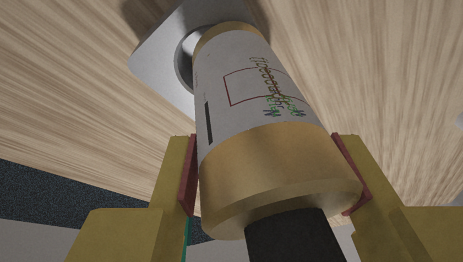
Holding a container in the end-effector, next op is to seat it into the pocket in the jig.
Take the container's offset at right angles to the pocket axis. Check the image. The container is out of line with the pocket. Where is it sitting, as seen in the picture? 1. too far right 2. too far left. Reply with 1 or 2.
1
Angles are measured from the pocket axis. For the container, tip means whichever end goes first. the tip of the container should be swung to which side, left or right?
right
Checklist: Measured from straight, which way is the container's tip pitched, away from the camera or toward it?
The tip is pitched 2° toward the camera.
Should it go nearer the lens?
No
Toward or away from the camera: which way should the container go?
Away from the camera
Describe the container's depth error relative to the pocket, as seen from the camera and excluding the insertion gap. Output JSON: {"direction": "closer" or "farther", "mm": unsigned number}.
{"direction": "closer", "mm": 5.2}
